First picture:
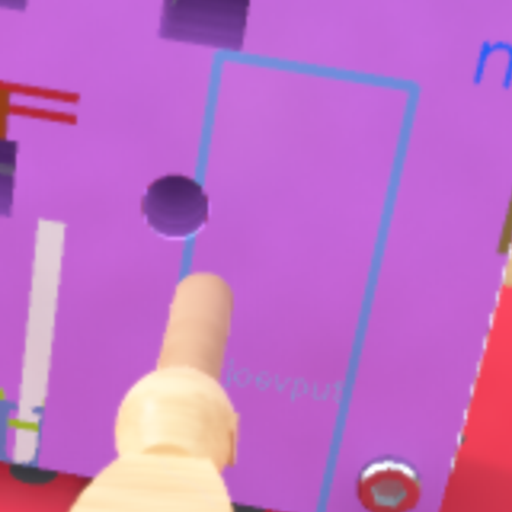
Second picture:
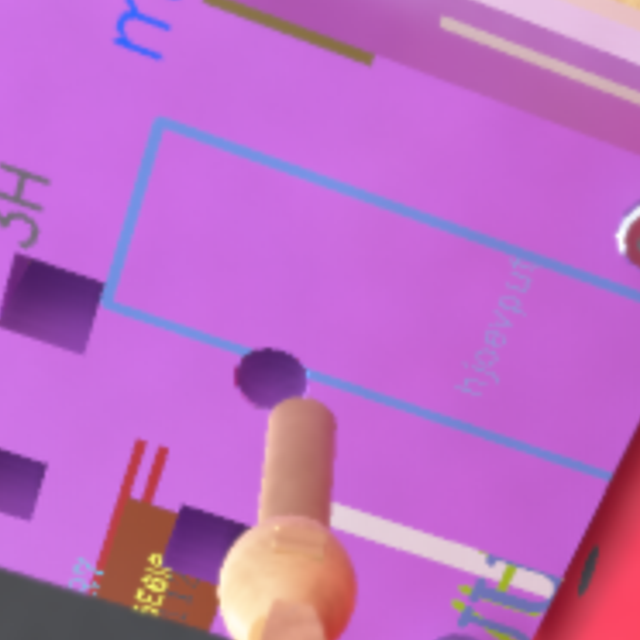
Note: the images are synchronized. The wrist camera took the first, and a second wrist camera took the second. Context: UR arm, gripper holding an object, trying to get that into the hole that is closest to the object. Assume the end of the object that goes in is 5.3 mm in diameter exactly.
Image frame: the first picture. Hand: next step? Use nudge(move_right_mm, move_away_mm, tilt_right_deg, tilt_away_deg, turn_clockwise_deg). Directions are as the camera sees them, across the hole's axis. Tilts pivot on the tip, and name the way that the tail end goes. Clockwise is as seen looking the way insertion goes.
nudge(-4.7, -2.6, -1, -5, 0)
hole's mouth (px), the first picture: (175, 207)
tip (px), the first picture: (204, 298)
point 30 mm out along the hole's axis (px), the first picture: (131, 352)
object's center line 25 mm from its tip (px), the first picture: (169, 460)
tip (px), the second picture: (302, 423)
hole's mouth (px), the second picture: (271, 380)
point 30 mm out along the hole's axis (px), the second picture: (208, 595)
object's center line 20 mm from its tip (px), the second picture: (289, 581)
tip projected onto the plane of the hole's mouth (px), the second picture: (321, 349)
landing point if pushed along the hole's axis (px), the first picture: (217, 246)
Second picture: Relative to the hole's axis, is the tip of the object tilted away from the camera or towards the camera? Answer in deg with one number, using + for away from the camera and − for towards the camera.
0
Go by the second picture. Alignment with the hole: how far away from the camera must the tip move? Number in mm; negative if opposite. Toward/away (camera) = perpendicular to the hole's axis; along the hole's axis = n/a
+4.2
